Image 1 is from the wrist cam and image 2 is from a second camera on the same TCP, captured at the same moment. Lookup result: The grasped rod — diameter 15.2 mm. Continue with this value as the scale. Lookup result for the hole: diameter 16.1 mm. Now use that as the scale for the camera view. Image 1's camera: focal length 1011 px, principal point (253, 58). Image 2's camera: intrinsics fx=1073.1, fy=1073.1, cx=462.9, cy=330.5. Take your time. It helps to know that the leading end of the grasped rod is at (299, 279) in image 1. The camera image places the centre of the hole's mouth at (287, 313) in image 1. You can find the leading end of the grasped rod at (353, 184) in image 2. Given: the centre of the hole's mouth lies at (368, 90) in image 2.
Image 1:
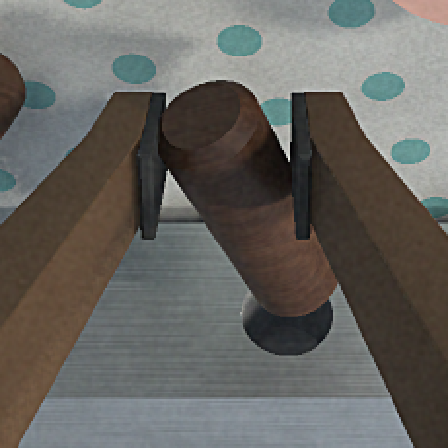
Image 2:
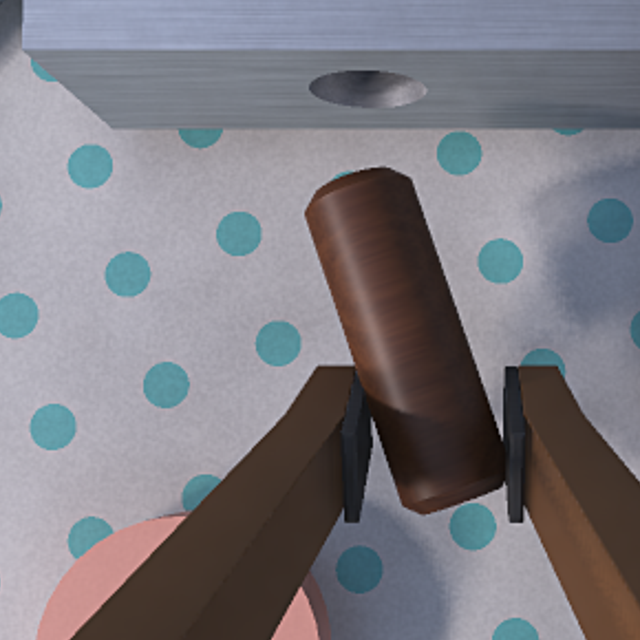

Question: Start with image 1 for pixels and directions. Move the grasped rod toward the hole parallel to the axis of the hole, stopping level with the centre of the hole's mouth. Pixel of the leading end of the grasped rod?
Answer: (296, 320)
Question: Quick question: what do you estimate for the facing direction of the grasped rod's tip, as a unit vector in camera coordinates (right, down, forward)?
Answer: [0.33, 0.64, 0.69]
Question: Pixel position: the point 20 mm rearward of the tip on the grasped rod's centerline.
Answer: (260, 214)
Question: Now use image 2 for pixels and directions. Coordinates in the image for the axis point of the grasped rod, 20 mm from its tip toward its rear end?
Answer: (401, 323)
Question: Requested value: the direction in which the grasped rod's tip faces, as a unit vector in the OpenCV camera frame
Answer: [-0.33, -0.94, 0.10]
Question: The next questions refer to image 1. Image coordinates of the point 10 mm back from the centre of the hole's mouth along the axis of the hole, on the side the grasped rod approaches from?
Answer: (288, 282)
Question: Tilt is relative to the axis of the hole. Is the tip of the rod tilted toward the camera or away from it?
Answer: away
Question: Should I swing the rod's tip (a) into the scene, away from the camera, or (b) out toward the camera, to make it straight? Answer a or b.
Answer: b
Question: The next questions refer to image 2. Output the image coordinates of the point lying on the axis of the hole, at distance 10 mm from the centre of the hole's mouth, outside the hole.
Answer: (367, 161)
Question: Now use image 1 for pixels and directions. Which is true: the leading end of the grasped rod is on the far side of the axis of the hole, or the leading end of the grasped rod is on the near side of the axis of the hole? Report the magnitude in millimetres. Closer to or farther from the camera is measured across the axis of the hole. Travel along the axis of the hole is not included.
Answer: 1 mm to the near side
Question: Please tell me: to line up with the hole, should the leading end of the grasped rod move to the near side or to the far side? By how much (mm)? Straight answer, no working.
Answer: 1 mm to the far side
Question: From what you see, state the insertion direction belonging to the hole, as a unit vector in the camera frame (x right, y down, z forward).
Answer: [0.00, 0.69, 0.73]
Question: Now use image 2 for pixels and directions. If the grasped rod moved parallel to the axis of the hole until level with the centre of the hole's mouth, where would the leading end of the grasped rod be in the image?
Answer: (354, 86)
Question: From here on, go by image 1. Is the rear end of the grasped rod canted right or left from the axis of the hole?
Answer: left
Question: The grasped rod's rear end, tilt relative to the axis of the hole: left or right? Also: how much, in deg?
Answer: 19 degrees left
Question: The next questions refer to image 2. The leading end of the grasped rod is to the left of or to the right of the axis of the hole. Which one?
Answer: left
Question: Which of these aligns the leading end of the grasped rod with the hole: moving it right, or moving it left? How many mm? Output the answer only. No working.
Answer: 2 mm right
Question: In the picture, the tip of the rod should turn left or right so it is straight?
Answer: right
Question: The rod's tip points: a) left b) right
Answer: a
